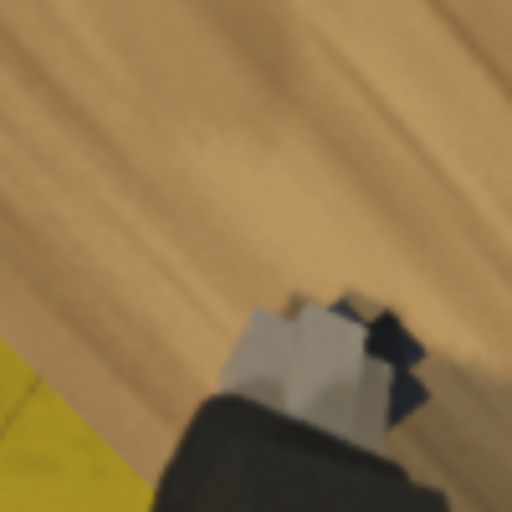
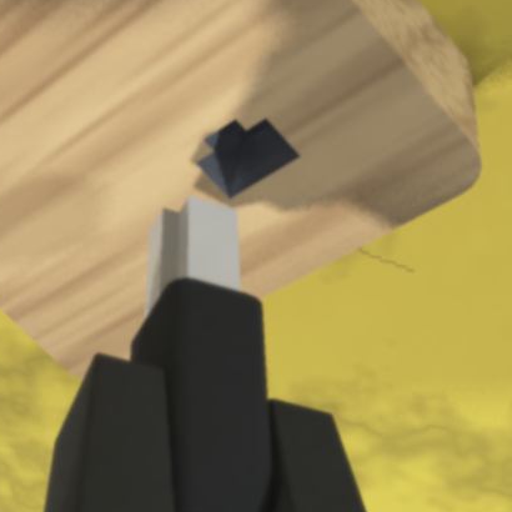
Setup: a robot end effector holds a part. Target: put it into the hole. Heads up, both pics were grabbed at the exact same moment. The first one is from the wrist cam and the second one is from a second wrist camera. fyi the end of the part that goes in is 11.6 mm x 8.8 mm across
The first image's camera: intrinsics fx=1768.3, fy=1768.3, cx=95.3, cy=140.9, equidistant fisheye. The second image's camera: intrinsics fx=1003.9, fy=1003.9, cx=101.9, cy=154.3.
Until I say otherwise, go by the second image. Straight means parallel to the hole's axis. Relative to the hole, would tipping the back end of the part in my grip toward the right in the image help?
No

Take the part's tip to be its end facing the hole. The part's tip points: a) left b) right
a

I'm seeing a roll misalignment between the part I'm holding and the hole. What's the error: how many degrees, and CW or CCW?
26° CCW

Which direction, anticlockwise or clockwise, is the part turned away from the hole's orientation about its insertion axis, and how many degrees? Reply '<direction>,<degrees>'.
anticlockwise,26

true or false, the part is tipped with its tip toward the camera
true

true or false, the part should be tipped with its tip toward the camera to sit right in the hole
false

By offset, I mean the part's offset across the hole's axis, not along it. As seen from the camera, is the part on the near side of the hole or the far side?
far
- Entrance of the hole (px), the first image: (355, 373)
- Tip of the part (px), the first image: (306, 366)
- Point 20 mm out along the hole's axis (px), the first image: (383, 487)
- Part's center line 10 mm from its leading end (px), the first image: (292, 442)
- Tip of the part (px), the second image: (195, 229)
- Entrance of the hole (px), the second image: (247, 159)
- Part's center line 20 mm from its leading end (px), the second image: (194, 357)
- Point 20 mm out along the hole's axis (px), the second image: (225, 251)
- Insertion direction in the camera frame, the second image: [0.24, -0.54, 0.81]
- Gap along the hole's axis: 10 mm
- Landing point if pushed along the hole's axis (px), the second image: (207, 186)
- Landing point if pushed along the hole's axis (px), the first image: (297, 316)

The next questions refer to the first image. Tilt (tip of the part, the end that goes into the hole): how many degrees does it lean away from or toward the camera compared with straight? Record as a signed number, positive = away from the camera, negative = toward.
-7°

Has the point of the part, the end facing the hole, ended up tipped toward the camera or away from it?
Toward the camera
